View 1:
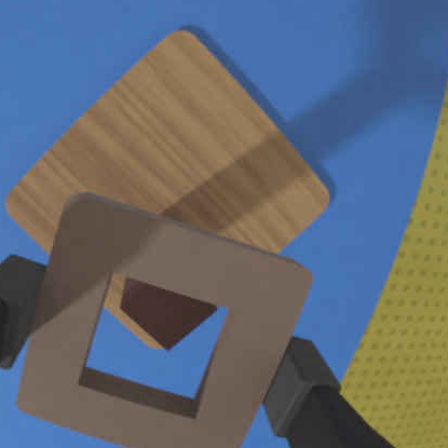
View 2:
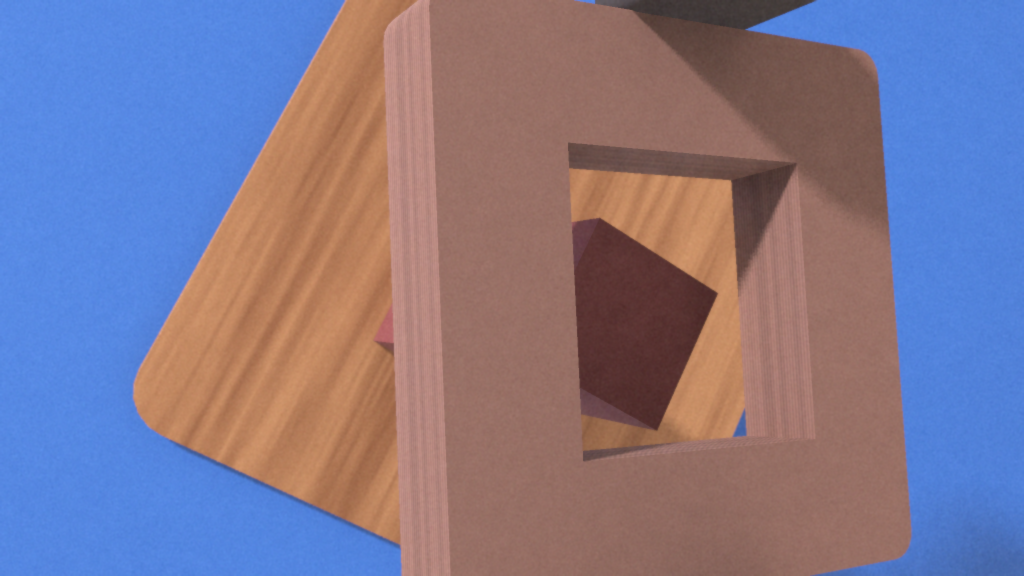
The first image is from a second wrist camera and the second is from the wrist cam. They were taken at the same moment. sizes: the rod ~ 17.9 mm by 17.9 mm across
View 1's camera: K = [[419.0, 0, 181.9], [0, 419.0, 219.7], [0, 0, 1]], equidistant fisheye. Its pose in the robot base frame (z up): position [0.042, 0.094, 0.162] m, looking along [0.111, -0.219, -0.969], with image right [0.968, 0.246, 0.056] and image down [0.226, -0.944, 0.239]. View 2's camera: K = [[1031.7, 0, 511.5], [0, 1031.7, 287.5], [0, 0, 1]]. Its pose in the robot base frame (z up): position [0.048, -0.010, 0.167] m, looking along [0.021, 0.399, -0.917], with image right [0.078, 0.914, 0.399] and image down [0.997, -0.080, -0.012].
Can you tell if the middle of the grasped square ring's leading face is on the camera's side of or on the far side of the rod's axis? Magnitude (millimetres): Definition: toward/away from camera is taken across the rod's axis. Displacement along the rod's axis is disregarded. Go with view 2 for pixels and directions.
Camera's side, 4 mm
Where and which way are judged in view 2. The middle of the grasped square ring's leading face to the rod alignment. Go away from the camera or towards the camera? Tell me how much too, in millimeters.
Away, 4 mm
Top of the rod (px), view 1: (169, 309)
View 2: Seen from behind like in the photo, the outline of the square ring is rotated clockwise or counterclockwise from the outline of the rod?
counterclockwise
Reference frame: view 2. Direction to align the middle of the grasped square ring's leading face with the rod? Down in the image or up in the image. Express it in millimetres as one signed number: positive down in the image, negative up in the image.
+2
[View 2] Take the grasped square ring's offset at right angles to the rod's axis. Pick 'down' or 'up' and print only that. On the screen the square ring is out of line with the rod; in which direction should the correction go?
down
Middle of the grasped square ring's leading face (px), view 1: (156, 334)
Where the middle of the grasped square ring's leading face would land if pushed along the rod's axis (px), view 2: (599, 307)
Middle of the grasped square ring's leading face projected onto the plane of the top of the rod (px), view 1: (156, 319)
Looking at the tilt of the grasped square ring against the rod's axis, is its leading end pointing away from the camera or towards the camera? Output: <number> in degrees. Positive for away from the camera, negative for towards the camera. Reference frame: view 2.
-7
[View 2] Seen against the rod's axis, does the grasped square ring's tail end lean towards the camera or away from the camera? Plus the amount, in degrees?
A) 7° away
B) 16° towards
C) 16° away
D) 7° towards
A
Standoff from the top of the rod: 8 mm
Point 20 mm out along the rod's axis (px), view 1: (171, 350)
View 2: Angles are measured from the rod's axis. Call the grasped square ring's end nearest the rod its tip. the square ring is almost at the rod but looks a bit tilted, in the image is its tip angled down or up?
its tip is angled down.
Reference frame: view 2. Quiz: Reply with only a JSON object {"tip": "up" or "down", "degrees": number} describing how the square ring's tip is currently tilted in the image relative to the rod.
{"tip": "down", "degrees": 5}
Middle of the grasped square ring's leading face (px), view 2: (635, 307)
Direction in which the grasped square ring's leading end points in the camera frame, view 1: [-0.02, -0.11, 0.99]
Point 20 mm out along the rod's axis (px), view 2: (734, 329)
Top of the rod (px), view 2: (628, 325)
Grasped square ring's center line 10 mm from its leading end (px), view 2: (698, 299)
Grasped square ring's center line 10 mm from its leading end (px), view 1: (154, 351)
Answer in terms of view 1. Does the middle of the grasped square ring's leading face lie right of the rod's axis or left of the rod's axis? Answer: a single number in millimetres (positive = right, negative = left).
-3
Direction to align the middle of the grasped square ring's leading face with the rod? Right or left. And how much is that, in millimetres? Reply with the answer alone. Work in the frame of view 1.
Right, 3 mm
